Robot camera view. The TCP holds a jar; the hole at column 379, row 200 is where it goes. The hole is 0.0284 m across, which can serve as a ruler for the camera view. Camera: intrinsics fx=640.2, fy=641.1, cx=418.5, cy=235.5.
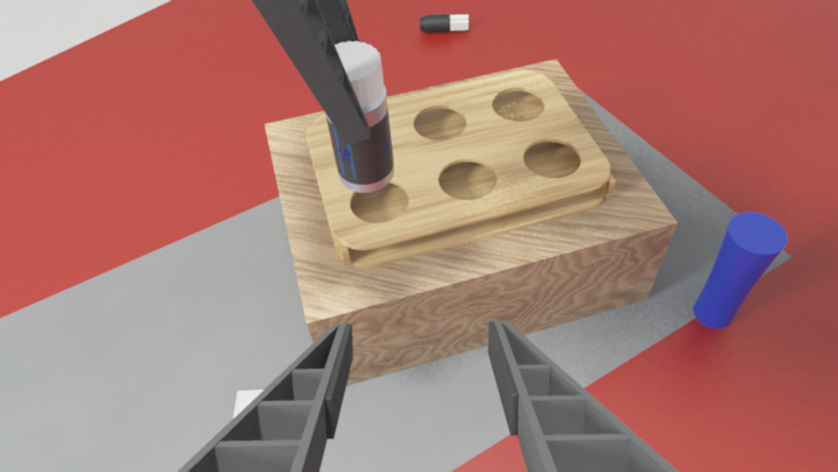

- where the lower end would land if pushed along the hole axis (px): (377, 240)
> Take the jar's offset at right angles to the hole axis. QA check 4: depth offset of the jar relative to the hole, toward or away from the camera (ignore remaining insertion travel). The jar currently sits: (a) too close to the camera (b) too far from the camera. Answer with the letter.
a
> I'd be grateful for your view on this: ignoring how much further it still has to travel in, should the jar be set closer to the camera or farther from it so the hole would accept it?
farther
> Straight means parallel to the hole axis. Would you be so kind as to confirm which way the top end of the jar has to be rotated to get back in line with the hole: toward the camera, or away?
Away
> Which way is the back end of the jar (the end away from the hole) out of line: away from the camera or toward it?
Toward it
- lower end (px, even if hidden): (367, 174)
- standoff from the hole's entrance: 41.3 mm
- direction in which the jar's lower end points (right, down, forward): [0.05, 0.61, 0.79]
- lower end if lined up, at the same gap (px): (370, 134)
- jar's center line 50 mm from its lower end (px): (350, 74)
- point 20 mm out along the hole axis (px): (375, 170)
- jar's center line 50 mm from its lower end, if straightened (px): (350, 71)
